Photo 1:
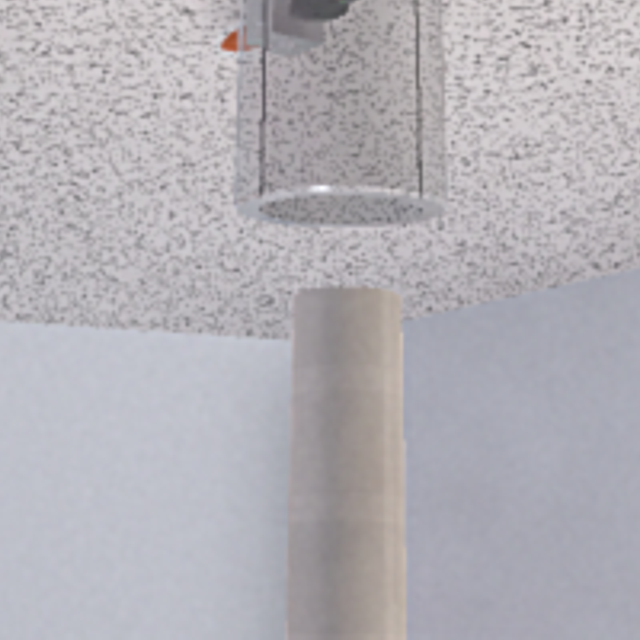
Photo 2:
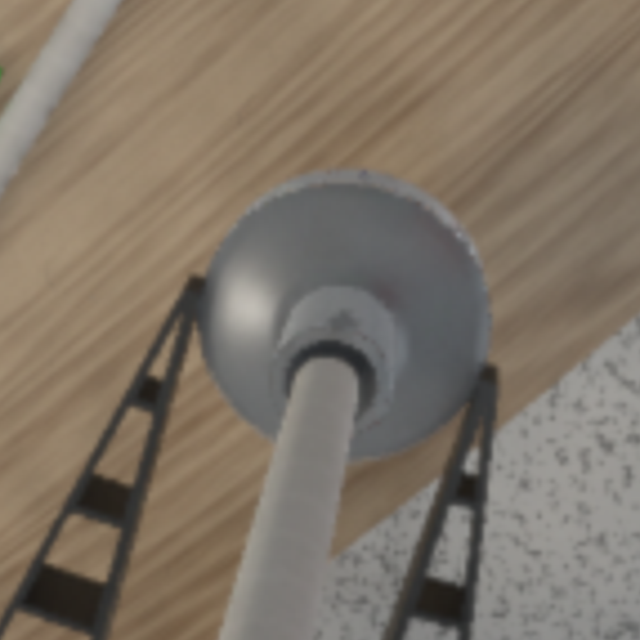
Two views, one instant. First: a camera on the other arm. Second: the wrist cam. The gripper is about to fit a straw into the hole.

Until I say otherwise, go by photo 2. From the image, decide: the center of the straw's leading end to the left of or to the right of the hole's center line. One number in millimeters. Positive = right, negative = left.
0
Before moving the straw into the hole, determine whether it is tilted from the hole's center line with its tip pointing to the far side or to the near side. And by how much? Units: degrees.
Near side, 6 degrees
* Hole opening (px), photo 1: [340, 210]
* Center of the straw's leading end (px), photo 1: [347, 298]
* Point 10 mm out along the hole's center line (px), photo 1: [340, 313]
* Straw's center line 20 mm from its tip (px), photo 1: [346, 517]
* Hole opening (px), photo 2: [330, 384]
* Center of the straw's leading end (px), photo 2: [327, 386]
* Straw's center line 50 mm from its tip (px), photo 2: [295, 520]
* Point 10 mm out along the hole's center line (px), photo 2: [326, 401]
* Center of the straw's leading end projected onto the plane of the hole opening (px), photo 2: [330, 373]
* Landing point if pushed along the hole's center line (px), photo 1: [347, 214]
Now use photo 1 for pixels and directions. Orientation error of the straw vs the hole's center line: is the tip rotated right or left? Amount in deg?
0 degrees
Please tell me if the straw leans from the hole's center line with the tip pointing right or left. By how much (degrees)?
0 degrees
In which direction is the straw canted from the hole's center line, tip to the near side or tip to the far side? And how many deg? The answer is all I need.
Far side, 6 degrees
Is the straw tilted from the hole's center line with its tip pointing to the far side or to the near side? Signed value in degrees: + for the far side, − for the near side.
6
